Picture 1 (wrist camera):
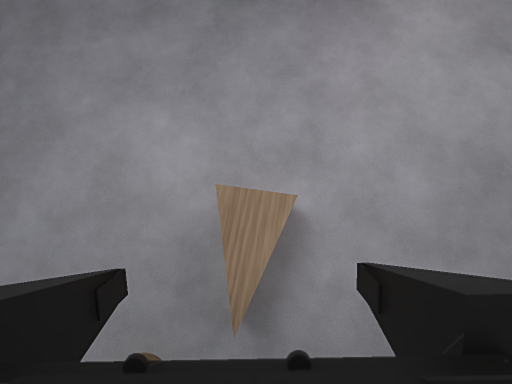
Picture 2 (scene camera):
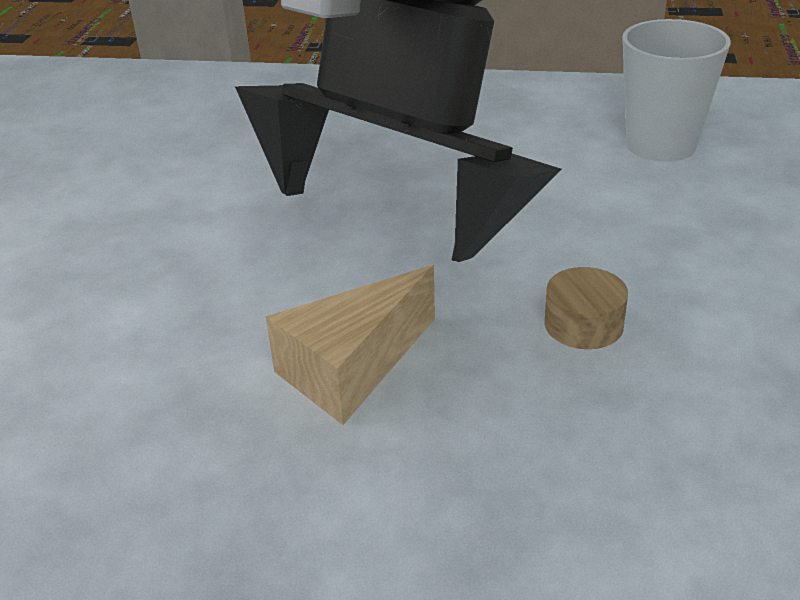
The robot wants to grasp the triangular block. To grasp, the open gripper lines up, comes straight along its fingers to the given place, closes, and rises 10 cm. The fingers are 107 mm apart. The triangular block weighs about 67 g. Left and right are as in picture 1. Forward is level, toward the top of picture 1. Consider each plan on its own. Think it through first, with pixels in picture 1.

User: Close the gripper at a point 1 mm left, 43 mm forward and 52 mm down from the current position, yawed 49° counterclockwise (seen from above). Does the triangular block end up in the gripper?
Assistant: Open fingertips: (197, 265) and (291, 153)
Their height above the table: 32 mm
Way in: clear.
The fingers overlap it by 10 mm from their tips.
They meet a corner or a slope.
That's too steep for friction to hold.
Answer: No.

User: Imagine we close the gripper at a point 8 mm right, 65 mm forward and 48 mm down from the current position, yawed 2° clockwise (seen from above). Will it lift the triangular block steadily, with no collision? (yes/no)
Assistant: Open fingertips: (186, 175) and (331, 176)
Their height above the table: 36 mm
Way in: clear.
The fingers overlap it by 6 mm from their tips.
They meet a corner or a slope.
That's too steep for friction to hold.
Answer: no

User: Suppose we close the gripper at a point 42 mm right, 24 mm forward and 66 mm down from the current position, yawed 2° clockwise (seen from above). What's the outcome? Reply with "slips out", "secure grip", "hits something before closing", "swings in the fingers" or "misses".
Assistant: Open fingertips: (234, 233) and (373, 235)
Their height above the table: 17 mm
Way in: a finger hits the triangular block at (228, 253).
Answer: hits something before closing

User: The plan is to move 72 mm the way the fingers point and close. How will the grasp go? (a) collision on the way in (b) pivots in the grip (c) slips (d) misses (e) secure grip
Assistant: Open fingertips: (180, 235) and (316, 231)
Their height above the table: 16 mm
Way in: clear.
The fingers overlap it by 27 mm from their tips.
Width at the pads: 44 mm
Once gripped, the pads press on it about 15° from head-on.
Weight: about 67 g
Center of mass: (250, 235)
The pads can hold that.
Answer: e

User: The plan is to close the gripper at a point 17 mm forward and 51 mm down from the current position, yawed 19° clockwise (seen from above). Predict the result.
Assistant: Open fingertips: (177, 220) and (322, 265)
Their height above the table: 33 mm
Way in: clear.
The fingers overlap it by 9 mm from their tips.
Width at the pads: 39 mm
Once gripped, the pads press on it about 15° from head-on.
Weight: about 67 g
Center of mass: (250, 235)
The pads can hold that.
Answer: It's held firmly, and lifts cleanly.
